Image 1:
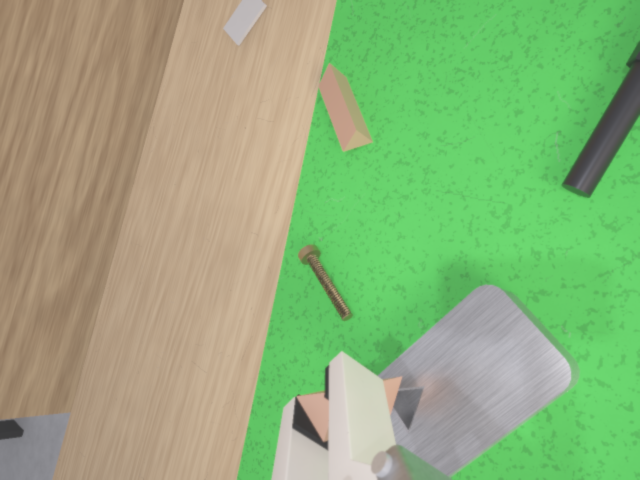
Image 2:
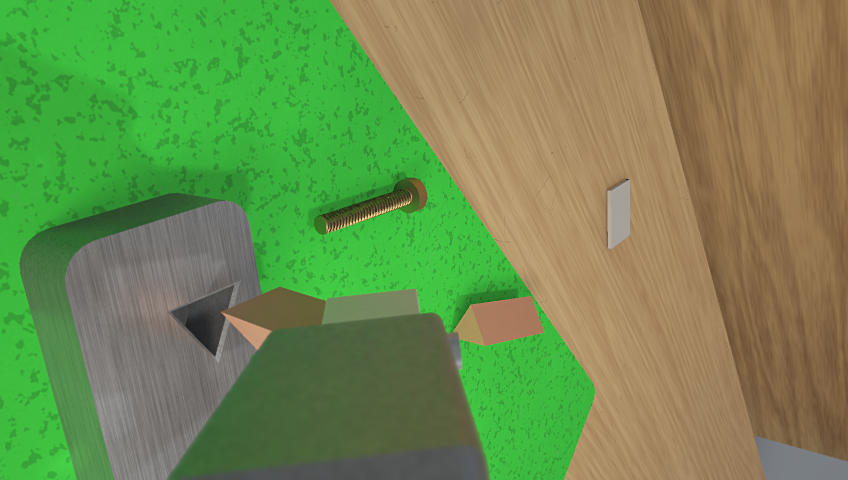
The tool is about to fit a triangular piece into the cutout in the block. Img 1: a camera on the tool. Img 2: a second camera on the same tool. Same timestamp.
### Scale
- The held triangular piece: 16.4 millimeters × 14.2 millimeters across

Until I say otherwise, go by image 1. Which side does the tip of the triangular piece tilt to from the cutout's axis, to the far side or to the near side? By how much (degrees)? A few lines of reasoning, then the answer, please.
Tip at [385, 391]
30 mm back along its center line: [346, 402]
If it were straight, that would be at [343, 397]
The difference has a component of 2.0 px to the near side
At about 2.46 px/mm, that's 2.0 / 2.46 = 0.8 mm
Its tail end leans asin(0.8 / 30) = 2° that way, so its tip points to the far side
So: 2 deg to the far side
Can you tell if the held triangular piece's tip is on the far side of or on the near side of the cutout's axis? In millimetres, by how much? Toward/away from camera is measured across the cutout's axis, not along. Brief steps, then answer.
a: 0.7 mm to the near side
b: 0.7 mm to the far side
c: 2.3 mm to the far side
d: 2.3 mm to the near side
Image 1: tip at [385, 391], cutout at [403, 403]
Image 2: tip at [254, 317], cutout at [209, 318]
Let g be the gap along the axis, d the offset away from image 1's camera, and s the offset downward in image 1
s ≈ -5.7 mm
In image 1 it looks 5.8 mm out along the axis: 0.46 g + 0.89 d + 0.03 s = 5.8
In image 2 it looks 9.3 mm out along the axis: 0.62 g - 0.14 d - 0.77 s = 9.3
Solving: g = 8.4 mm, d = 2.3 mm
So: c
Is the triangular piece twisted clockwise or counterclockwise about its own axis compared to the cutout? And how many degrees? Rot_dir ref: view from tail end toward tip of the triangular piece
1 deg counterclockwise
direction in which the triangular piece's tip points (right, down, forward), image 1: [0.54, 0.13, 0.83]
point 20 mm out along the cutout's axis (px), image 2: [266, 336]
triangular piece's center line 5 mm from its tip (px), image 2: [267, 322]
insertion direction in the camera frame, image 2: [-0.79, -0.13, 0.61]
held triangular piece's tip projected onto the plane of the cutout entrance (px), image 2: [231, 310]
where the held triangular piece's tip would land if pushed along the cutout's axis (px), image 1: [395, 389]
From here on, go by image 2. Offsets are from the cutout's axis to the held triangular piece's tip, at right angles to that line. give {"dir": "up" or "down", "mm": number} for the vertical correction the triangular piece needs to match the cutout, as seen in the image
{"dir": "down", "mm": 3.3}
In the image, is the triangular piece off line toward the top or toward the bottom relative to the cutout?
Toward the top
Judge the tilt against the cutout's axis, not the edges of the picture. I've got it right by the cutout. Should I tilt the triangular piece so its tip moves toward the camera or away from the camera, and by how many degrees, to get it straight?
Tip toward the camera, 3°
